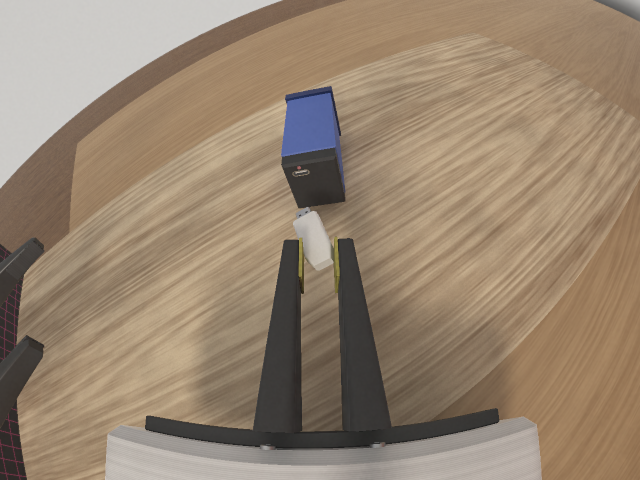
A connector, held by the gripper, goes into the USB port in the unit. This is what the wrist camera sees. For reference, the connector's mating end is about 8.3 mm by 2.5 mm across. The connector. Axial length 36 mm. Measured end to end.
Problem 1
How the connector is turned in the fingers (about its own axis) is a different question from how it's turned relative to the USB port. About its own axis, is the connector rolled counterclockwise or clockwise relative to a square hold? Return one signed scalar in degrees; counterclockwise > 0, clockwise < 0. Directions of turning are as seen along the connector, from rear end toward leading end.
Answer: 22
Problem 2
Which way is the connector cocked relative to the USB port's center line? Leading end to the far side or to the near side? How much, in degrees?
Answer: Far side, 9°
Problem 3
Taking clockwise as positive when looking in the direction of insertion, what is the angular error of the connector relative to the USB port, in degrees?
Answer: -10°
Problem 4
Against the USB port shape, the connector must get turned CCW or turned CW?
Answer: CW
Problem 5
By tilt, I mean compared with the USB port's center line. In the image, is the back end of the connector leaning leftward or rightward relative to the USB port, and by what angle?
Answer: Rightward, 15°
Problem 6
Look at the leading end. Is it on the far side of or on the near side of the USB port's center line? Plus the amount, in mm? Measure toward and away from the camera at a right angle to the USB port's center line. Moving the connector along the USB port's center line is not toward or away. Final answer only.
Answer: Near side, 0.2 mm
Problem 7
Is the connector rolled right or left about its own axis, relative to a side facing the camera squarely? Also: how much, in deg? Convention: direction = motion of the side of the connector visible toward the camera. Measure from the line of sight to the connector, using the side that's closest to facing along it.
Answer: Left, 8°
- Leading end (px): (302, 211)
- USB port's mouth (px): (300, 172)
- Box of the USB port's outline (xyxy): [293, 170, 308, 175]
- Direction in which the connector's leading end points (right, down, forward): [-0.29, -0.69, 0.66]
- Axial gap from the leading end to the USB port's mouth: 28.9 mm
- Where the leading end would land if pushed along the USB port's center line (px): (303, 172)
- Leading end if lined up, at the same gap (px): (299, 211)
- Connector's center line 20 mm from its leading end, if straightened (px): (302, 243)
